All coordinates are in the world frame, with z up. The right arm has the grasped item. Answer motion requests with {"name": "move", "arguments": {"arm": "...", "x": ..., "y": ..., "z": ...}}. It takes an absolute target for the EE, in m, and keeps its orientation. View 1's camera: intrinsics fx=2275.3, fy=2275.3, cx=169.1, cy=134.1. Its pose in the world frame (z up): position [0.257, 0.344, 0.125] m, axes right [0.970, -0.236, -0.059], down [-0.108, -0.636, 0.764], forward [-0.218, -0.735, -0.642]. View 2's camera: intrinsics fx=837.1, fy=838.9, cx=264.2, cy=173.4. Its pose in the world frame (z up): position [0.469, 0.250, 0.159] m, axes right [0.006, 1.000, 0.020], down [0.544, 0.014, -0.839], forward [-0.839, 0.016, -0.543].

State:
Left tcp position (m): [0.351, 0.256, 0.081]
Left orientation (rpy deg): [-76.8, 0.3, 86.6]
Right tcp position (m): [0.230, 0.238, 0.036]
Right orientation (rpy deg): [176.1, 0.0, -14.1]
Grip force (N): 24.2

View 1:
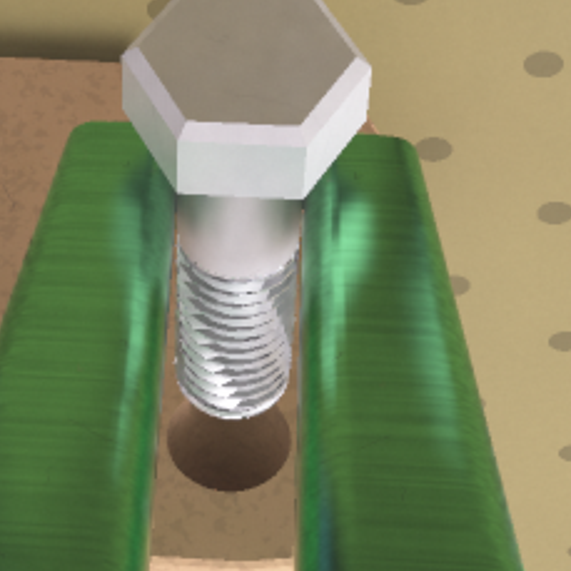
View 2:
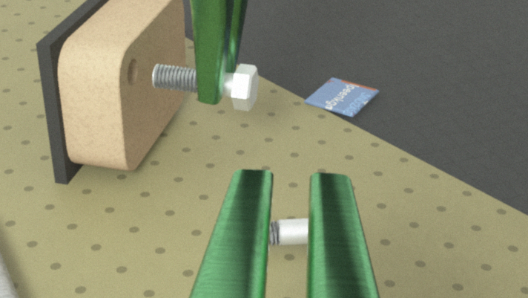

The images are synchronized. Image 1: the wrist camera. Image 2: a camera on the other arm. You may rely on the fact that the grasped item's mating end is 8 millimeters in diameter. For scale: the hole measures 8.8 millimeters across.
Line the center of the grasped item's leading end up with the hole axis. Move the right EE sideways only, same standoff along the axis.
{"name": "move", "arguments": {"arm": "right", "x": 0.230, "y": 0.238, "z": 0.036}}
